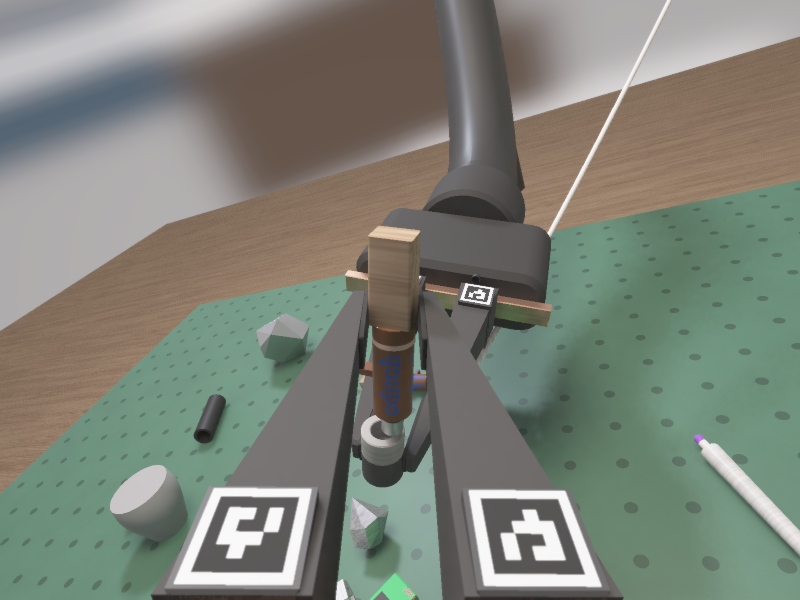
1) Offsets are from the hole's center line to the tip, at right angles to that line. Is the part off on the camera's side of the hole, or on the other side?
the camera's side
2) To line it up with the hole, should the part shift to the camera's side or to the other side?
the other side
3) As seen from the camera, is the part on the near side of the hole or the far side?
near
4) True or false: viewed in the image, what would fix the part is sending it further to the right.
False
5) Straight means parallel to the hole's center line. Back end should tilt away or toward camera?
toward
